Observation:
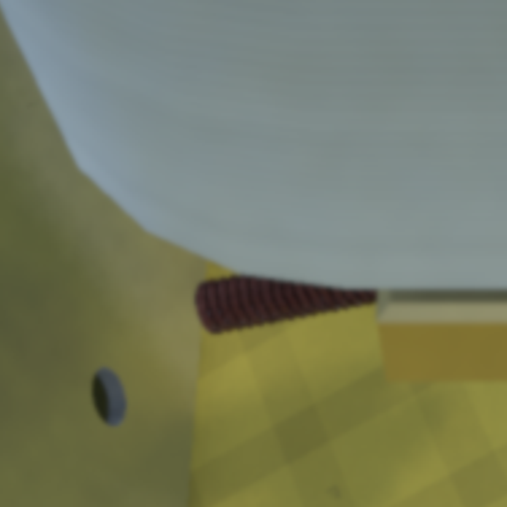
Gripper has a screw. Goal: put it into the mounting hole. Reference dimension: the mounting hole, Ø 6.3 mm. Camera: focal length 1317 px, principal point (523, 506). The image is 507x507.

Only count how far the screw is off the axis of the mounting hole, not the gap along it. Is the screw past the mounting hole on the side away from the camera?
Yes
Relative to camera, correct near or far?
Near
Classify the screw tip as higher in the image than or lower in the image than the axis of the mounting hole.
higher
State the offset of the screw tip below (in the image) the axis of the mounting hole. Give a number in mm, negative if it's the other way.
-7.4
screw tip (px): (207, 308)
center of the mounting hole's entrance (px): (109, 396)
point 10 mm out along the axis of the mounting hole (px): (194, 383)
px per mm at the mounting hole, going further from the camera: 5.3
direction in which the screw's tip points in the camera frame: [-0.95, 0.13, 0.27]
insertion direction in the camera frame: [-0.96, 0.12, 0.27]
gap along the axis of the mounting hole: 9.8 mm
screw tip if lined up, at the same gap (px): (192, 383)
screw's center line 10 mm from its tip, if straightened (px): (292, 292)
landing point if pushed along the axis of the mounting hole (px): (126, 322)
